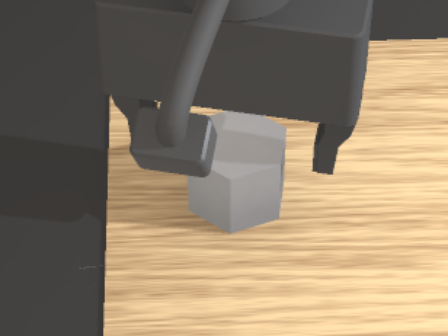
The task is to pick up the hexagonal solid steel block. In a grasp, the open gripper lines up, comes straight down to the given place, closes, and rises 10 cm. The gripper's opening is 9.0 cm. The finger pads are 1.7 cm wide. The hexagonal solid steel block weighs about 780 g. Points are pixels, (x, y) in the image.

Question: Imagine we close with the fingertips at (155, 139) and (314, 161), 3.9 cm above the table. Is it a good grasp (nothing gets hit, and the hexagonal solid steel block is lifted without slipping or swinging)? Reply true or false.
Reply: true
